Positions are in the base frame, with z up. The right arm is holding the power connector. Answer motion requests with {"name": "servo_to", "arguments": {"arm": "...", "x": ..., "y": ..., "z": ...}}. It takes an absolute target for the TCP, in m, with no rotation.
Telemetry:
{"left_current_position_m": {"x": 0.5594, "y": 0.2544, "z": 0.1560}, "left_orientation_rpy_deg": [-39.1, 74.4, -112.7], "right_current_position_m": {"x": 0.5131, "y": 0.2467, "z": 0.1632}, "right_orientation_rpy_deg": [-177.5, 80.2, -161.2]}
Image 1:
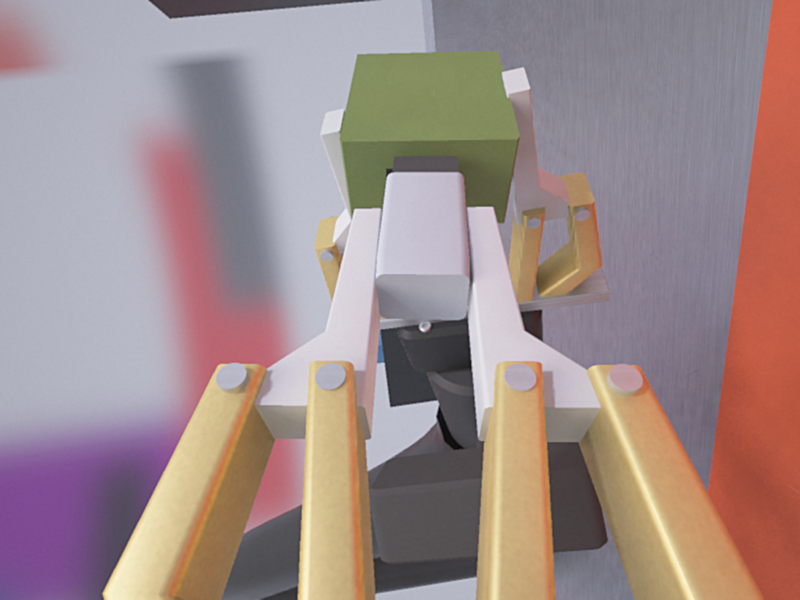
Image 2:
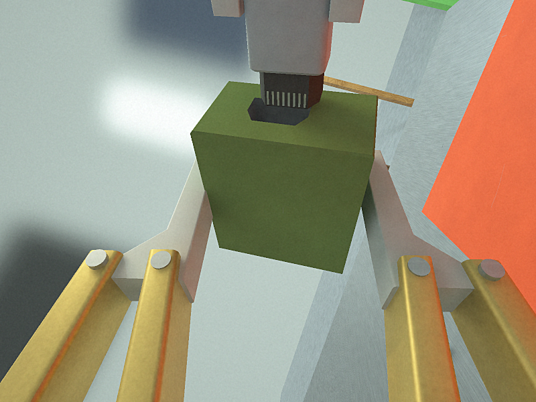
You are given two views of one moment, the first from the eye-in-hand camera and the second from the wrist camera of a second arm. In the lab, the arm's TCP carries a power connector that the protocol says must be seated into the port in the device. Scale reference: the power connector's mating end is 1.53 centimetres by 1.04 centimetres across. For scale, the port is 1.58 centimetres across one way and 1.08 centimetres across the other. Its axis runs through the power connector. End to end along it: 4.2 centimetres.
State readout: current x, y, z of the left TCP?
{"x": 0.5594, "y": 0.2544, "z": 0.1560}
